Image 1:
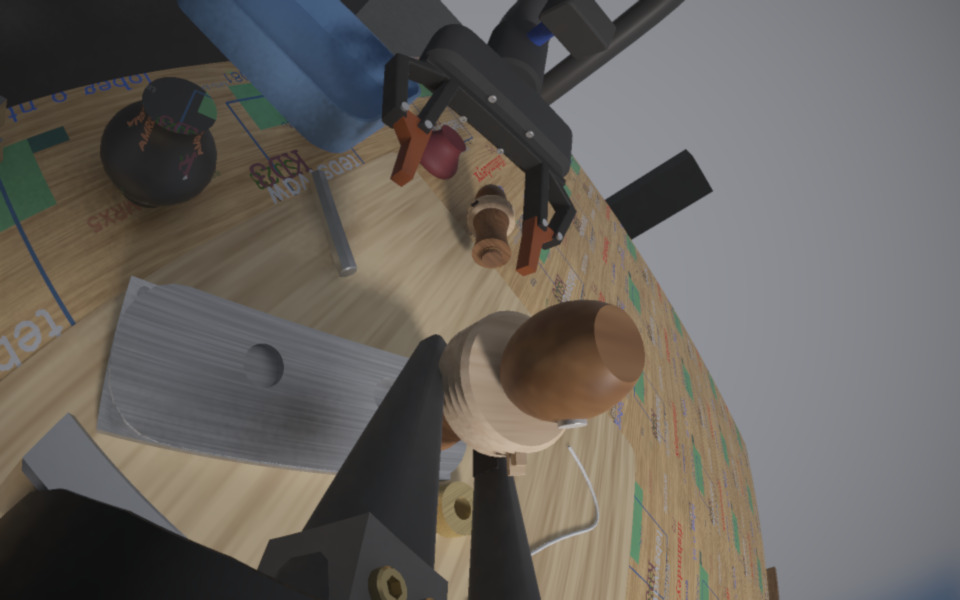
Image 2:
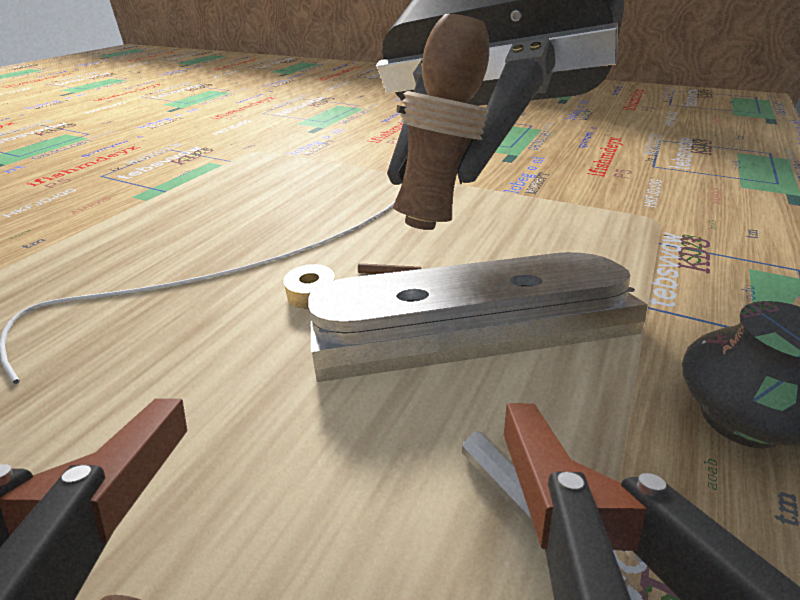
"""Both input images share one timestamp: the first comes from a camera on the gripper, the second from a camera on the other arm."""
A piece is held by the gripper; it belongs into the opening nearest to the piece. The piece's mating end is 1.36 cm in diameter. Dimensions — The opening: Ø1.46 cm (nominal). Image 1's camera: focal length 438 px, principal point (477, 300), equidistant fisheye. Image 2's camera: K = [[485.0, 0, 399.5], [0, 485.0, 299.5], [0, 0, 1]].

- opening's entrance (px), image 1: (389, 396)
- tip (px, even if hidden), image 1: (423, 413)
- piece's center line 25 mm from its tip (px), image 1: (464, 399)
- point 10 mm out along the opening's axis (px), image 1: (405, 393)
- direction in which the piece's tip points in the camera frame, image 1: [-0.56, 0.36, 0.75]
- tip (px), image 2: (419, 225)
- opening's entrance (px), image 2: (412, 295)
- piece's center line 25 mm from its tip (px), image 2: (432, 167)
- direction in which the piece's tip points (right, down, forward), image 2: [-0.19, 0.90, 0.39]
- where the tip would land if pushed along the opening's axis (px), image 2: (422, 285)
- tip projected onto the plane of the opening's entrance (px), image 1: (373, 418)

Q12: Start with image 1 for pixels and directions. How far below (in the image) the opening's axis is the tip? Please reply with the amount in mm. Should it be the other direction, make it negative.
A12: 7.7

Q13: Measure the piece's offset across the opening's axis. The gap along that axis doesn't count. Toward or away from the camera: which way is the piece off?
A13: Toward the camera

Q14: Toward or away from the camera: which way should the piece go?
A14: Away from the camera

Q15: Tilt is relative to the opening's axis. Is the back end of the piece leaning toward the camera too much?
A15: Yes

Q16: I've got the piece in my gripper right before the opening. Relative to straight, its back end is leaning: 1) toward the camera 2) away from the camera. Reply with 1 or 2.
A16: 1

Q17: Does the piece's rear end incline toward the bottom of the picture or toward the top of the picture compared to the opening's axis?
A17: up

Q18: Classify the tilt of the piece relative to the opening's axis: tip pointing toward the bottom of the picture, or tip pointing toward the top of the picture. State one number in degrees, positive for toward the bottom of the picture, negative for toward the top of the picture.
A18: 6

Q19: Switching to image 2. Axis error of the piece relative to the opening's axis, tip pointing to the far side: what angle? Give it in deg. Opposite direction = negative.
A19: -1
